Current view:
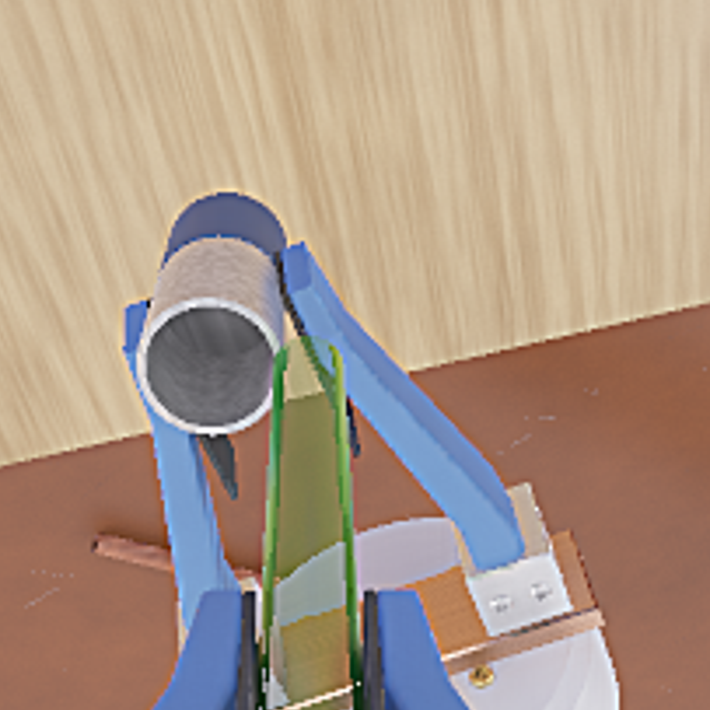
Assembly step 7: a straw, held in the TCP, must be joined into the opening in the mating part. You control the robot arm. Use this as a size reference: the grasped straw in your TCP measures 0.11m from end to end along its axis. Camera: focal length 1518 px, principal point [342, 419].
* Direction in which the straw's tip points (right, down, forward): [-0.02, -0.40, 0.91]
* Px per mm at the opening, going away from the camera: 6.1
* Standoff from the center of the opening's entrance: 1 mm
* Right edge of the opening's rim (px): [275, 372]
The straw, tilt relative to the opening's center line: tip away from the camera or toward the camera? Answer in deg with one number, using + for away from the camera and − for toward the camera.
0
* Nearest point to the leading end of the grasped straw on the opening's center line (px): [209, 371]
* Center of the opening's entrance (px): [210, 367]
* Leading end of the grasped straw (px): [308, 368]
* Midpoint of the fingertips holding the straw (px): [310, 650]
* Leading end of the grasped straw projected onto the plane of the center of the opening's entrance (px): [308, 364]
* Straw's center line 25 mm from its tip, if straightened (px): [309, 436]
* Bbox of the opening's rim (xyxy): [144, 305, 275, 427]
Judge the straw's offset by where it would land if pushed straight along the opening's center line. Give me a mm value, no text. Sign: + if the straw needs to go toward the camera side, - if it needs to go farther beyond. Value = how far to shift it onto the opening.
-2
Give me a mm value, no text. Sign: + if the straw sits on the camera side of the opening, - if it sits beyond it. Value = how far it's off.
2
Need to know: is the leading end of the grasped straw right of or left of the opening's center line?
Right
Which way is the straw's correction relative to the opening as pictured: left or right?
Left
